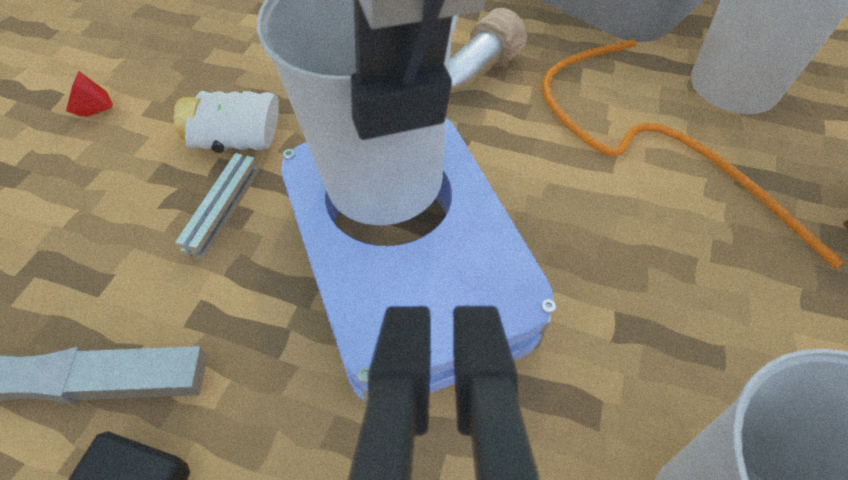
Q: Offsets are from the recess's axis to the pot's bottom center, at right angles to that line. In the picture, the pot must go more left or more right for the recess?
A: More right

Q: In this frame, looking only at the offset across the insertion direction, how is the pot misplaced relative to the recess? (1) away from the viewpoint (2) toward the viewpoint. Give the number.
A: 1

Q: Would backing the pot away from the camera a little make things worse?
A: Yes

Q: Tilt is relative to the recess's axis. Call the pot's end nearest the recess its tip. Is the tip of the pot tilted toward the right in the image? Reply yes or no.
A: yes
